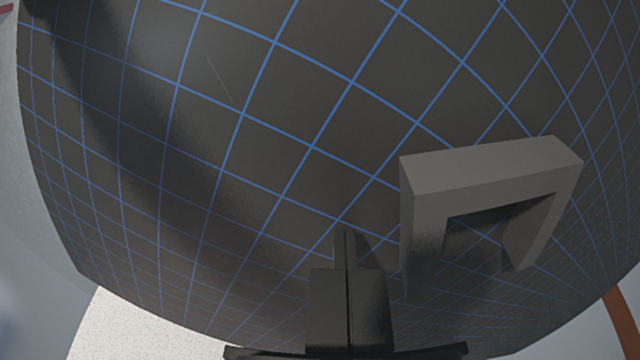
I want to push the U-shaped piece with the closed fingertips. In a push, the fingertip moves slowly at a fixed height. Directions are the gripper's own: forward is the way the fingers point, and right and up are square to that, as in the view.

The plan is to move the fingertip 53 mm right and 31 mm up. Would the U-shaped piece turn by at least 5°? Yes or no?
Yes

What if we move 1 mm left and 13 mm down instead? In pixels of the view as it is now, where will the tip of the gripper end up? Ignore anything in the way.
[340, 252]

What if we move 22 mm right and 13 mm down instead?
[380, 252]
